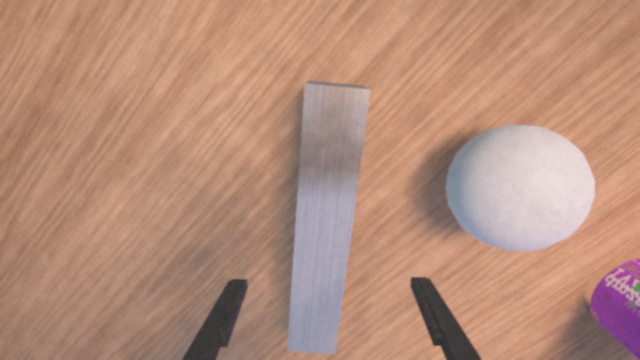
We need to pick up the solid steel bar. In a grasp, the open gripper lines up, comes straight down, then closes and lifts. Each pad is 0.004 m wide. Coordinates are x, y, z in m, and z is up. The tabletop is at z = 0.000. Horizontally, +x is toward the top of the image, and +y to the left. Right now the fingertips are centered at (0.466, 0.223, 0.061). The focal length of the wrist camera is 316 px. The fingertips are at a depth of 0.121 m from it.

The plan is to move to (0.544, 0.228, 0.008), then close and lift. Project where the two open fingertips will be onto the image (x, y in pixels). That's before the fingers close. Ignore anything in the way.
(251, 68) and (386, 65)

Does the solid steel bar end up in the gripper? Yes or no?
No

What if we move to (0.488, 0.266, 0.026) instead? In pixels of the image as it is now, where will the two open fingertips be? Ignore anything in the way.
(170, 195) and (303, 193)

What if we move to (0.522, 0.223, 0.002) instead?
(266, 114) and (390, 111)

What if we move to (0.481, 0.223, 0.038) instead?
(257, 222) and (400, 220)

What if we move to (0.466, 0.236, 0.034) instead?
(234, 244) and (368, 243)

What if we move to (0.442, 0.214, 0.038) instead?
(281, 294) and (412, 293)

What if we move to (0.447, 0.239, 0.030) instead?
(234, 274) and (358, 272)
